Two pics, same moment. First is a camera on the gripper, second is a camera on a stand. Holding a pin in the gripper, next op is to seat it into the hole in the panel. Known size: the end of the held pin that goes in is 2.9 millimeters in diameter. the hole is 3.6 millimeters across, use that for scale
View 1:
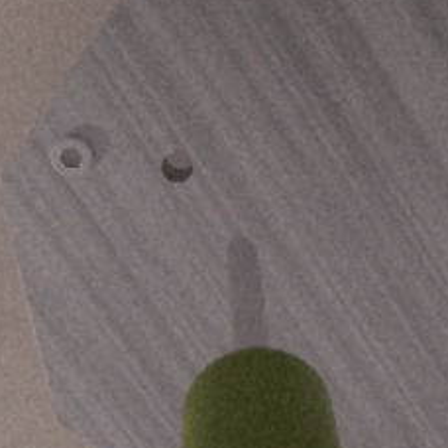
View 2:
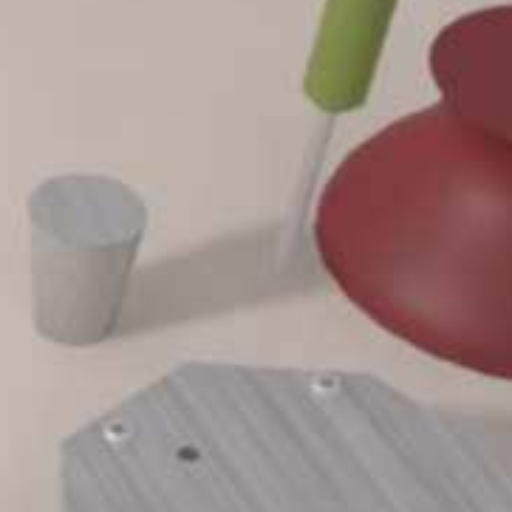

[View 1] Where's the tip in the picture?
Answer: (239, 236)

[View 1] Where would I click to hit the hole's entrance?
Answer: (177, 168)

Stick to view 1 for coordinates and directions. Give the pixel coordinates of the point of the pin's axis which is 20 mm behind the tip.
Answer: (248, 328)

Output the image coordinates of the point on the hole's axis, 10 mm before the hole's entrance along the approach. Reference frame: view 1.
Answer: (168, 196)

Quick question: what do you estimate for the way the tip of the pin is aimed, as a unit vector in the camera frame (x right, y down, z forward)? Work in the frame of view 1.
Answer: [-0.10, -0.32, 0.94]

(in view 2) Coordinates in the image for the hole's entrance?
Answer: (188, 454)

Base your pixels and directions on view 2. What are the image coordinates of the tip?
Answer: (279, 270)

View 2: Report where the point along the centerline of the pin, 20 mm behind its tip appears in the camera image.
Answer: (310, 167)

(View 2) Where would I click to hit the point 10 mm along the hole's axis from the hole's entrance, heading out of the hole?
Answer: (196, 408)

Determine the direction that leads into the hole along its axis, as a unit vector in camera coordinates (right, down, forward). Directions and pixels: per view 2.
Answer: [-0.02, 0.79, 0.62]

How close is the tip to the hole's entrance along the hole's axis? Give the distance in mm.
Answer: 36 mm

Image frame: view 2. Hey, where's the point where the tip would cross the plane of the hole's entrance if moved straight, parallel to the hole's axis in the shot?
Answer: (245, 441)

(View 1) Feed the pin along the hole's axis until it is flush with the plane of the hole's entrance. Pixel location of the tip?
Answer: (254, 123)

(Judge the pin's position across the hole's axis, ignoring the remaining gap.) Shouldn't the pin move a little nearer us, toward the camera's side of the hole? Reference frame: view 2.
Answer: Yes

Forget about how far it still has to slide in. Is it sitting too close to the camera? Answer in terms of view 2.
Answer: No

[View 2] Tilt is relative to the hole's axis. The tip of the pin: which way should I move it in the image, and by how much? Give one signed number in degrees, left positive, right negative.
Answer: -5°

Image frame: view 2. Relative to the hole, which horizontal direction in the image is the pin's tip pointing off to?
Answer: Left

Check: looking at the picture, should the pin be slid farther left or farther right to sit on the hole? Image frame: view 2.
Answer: Farther left

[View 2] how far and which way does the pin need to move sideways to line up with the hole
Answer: 9 mm left
